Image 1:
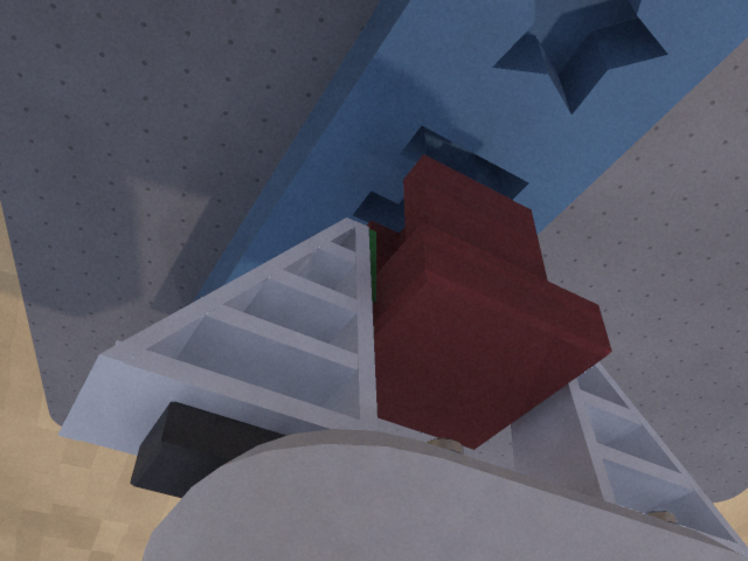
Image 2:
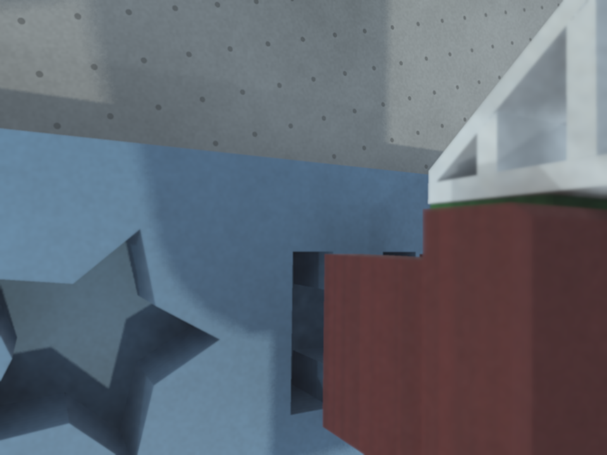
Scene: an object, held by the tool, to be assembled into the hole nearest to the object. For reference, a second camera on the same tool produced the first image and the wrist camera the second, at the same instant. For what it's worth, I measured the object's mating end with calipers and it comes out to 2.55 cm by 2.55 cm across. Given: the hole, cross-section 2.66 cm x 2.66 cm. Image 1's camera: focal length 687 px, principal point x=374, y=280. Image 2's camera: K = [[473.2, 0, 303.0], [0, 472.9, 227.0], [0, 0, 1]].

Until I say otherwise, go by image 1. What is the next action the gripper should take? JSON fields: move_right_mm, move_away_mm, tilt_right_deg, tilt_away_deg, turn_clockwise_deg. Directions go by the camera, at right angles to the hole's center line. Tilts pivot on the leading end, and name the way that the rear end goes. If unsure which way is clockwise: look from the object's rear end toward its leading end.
{"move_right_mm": 0.1, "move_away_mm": 0.5, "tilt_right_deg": 0, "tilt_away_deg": 0, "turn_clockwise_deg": 0}
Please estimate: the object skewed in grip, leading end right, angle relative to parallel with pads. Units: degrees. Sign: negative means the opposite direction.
-0.1
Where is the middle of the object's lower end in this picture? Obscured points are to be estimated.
x=440, y=225
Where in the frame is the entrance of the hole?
x=438, y=199
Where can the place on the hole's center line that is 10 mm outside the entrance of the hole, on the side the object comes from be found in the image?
x=441, y=232
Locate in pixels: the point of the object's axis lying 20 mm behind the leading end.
x=447, y=300
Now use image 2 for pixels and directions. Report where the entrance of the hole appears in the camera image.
x=358, y=326
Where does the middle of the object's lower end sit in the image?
x=391, y=332
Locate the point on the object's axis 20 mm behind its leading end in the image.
x=494, y=361
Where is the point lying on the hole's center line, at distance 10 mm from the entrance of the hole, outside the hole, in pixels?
x=395, y=337
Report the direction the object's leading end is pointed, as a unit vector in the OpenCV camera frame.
[-0.48, 0.02, 0.87]
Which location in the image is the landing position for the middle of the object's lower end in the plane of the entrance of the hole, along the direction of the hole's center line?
x=359, y=324
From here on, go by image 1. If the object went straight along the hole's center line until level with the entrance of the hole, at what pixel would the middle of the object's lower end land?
x=438, y=197
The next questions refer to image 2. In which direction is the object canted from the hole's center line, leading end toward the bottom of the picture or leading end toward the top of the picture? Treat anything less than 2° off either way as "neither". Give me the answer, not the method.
neither
